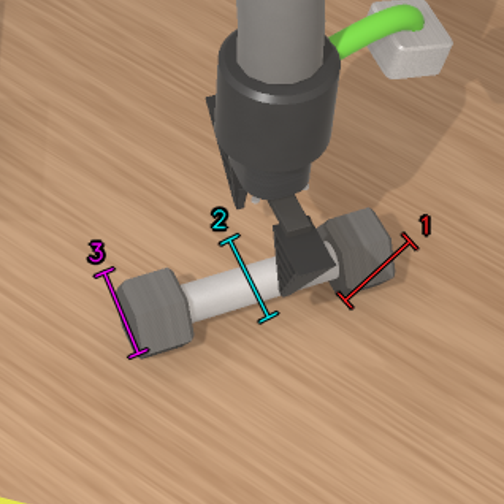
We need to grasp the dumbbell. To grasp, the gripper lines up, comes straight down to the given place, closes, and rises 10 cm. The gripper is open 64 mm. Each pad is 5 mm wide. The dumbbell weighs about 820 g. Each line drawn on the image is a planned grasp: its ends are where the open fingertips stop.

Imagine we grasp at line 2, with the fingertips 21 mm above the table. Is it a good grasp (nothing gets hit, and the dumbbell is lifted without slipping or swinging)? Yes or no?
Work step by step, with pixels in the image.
Open fingertips: (229, 239) and (268, 317)
Way in: clear.
The fingers overlap it by 14 mm from their tips.
Width at the pads: 23 mm
Once gripped, the pads press on it head-on.
Weight: about 820 g
Center of mass: (256, 282), 2 mm horizontally from the middle of where it's gripped
The pads can hold that.
Answer: Yes
